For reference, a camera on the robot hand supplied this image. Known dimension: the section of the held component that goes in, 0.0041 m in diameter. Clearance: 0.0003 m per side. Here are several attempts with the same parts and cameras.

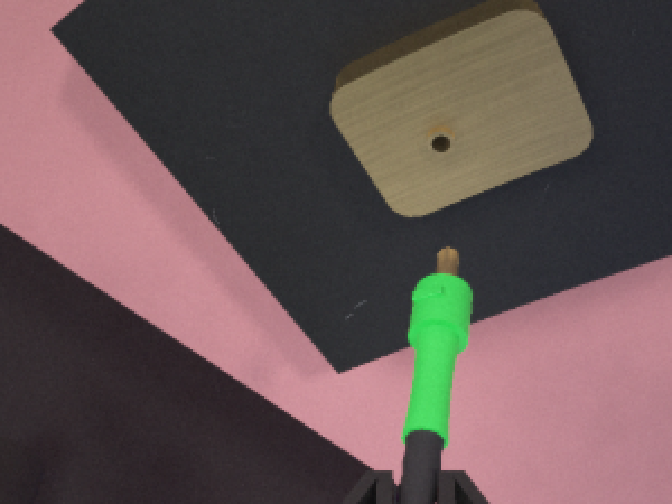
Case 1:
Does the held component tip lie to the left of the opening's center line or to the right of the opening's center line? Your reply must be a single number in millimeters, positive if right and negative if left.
0.2
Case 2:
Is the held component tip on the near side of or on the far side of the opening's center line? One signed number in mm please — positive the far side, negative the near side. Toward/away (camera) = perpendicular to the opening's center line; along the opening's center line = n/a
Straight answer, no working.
-1.2
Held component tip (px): (448, 255)
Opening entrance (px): (441, 144)
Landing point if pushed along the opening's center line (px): (441, 139)

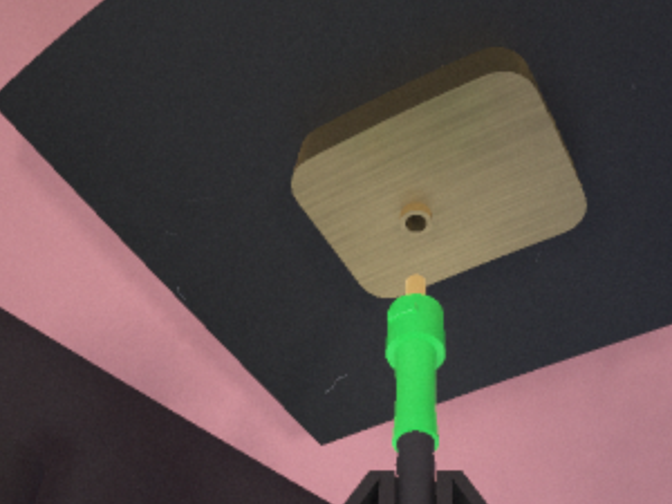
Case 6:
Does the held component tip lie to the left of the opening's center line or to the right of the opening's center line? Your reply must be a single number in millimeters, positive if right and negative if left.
0.0
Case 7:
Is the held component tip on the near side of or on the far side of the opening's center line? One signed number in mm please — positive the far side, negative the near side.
0.2
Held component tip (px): (415, 282)
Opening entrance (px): (416, 223)
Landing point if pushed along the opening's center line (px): (415, 224)

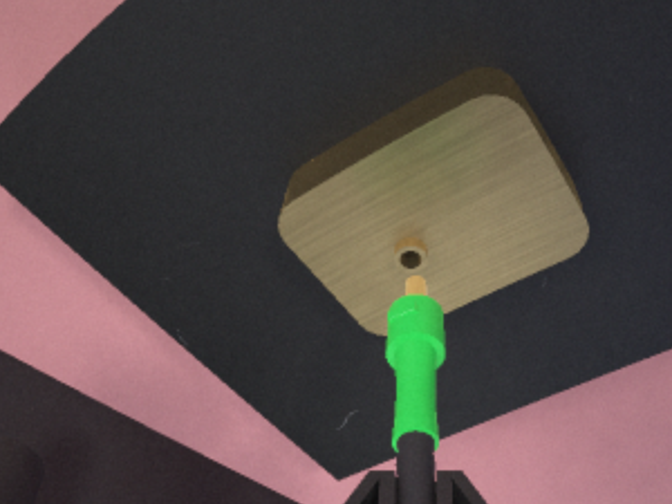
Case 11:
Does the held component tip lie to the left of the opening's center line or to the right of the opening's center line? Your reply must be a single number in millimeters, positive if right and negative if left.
1.1
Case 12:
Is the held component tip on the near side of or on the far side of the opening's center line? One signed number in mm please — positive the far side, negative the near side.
-1.8
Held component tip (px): (415, 283)
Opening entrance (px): (410, 259)
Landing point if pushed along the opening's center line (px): (415, 253)

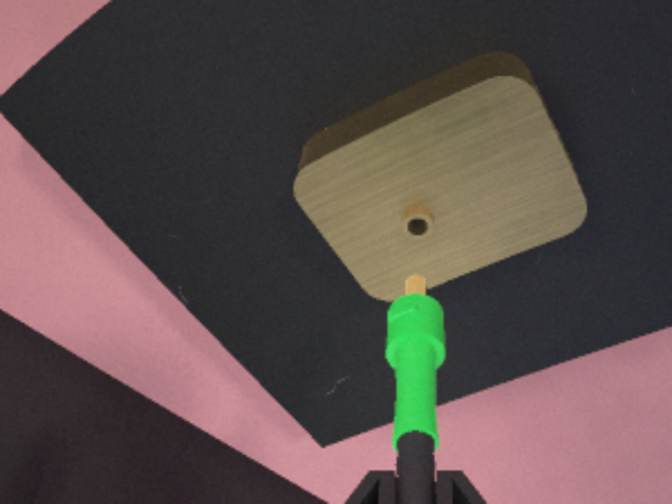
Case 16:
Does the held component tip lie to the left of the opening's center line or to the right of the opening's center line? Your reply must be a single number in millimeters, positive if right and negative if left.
-0.4
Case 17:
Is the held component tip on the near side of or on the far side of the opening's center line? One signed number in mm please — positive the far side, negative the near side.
-1.0
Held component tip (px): (415, 282)
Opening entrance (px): (417, 226)
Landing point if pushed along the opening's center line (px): (415, 223)

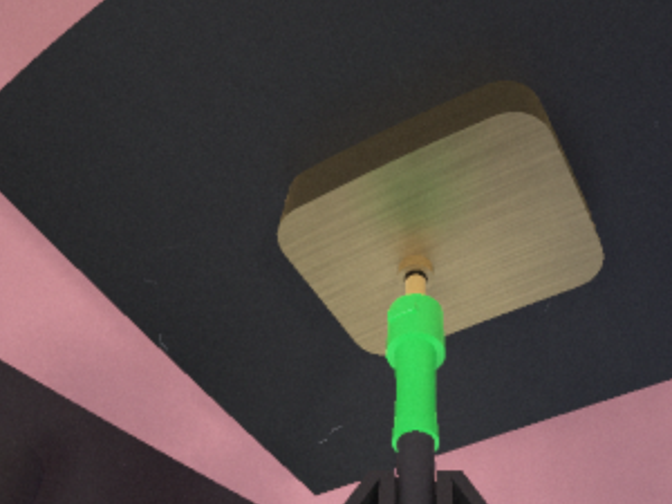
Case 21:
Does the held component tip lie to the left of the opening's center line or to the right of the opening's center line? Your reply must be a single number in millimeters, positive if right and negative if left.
0.0
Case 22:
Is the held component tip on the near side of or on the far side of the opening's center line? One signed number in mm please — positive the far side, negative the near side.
0.0
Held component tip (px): (415, 282)
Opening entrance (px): (415, 278)
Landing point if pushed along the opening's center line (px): (415, 278)

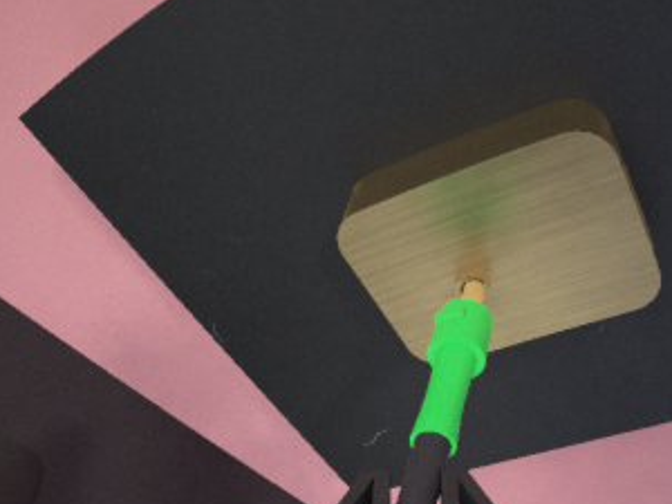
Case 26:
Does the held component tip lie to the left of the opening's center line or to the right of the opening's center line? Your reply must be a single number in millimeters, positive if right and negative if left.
0.5
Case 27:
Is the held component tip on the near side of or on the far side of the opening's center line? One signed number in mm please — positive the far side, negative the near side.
-0.9
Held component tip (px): (474, 288)
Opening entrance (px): (472, 290)
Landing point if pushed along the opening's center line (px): (474, 287)

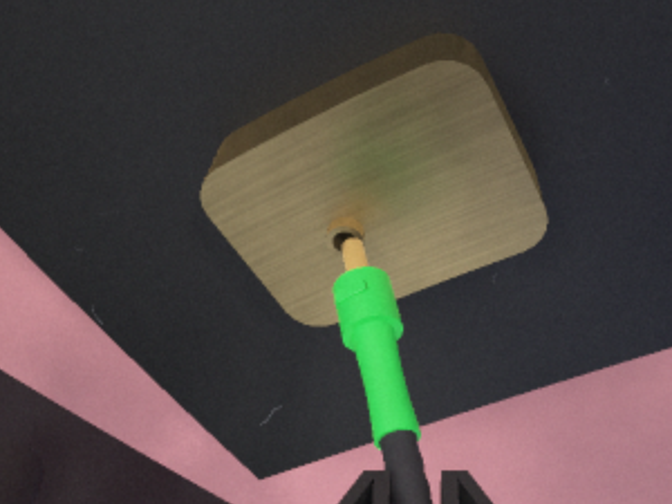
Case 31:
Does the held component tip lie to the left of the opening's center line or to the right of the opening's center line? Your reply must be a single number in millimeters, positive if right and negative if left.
1.4
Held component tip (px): (351, 245)
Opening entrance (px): (344, 242)
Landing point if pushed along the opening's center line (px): (352, 242)

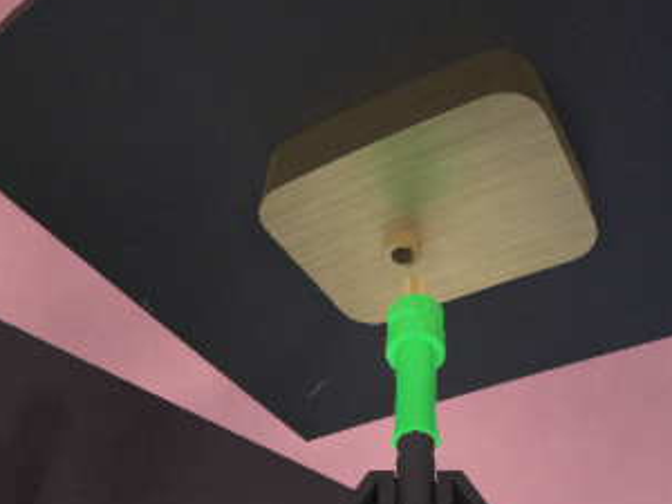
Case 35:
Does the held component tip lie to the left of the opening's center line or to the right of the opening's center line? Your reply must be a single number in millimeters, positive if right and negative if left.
2.6
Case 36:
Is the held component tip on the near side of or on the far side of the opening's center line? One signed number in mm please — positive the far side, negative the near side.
5.7
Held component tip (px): (415, 282)
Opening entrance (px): (402, 255)
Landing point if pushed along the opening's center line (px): (415, 276)
